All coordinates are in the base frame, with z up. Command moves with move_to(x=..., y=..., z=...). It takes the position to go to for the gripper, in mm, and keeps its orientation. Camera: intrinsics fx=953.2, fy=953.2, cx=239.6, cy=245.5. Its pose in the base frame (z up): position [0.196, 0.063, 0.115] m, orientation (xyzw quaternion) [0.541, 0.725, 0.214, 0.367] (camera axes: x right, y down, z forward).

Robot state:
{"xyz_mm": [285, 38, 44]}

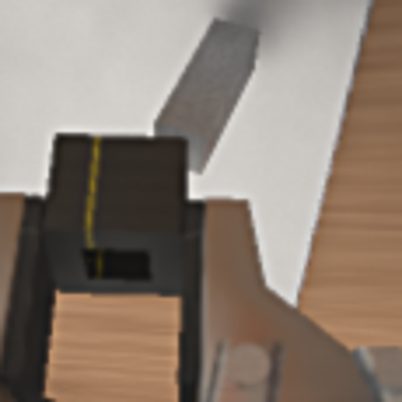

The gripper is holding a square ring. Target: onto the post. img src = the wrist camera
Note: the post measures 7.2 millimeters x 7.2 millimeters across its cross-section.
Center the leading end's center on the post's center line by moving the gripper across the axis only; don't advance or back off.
move_to(x=287, y=42, z=44)
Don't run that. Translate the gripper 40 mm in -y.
move_to(x=285, y=-2, z=44)
